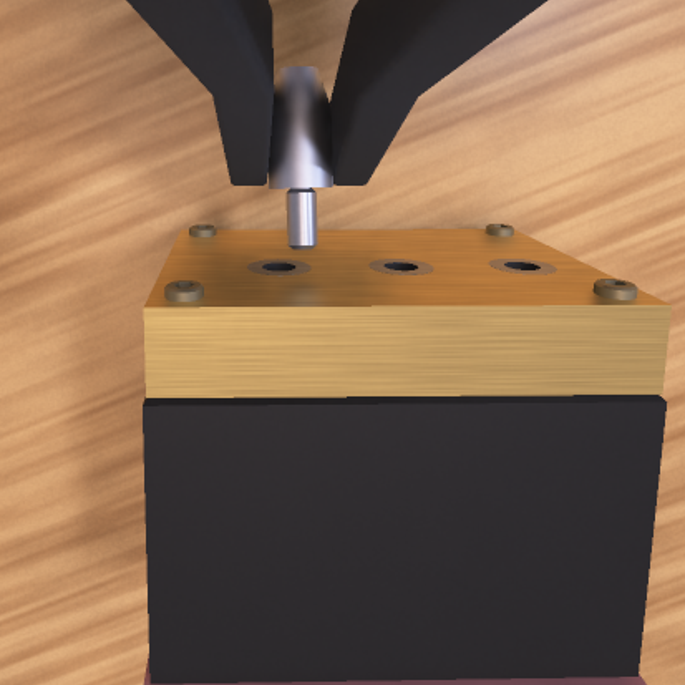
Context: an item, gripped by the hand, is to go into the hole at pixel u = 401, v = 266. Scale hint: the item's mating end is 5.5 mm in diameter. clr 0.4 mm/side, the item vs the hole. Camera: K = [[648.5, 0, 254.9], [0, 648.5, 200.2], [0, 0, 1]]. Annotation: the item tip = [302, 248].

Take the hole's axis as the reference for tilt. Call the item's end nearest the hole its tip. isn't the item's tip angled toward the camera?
yes
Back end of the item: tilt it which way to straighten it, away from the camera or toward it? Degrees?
Toward the camera, 7°
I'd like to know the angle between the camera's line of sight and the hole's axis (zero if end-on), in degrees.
76°
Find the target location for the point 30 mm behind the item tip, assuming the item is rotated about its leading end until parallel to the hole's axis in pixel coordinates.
[305, 80]
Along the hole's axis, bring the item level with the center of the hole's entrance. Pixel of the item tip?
[302, 268]
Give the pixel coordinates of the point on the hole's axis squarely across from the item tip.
[401, 246]
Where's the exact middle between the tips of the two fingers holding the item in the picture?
[298, 146]
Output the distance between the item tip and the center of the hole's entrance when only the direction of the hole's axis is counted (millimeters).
4 mm
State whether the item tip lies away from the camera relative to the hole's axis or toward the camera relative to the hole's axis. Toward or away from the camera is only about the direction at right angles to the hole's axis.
toward
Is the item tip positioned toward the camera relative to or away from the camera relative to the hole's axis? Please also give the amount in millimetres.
toward, 4 mm
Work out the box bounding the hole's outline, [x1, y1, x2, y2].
[383, 262, 418, 271]
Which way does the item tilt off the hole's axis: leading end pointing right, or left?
right
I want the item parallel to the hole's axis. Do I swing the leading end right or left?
left
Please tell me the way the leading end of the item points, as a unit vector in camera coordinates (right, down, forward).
[0.03, 1.00, 0.02]
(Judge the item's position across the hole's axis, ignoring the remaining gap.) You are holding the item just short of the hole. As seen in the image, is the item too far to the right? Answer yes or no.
No
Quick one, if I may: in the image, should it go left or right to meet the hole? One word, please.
right
